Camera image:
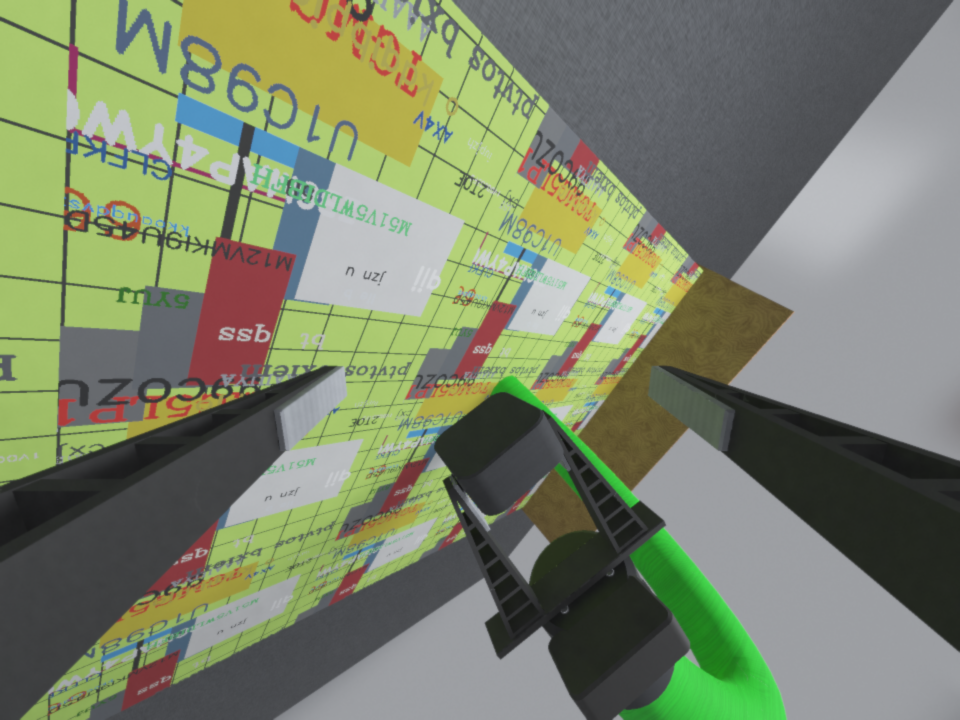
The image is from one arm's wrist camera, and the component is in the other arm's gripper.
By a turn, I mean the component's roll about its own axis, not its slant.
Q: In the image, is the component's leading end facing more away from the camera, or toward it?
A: toward
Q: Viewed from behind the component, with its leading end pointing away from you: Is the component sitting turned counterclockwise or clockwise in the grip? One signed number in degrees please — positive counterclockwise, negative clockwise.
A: -7
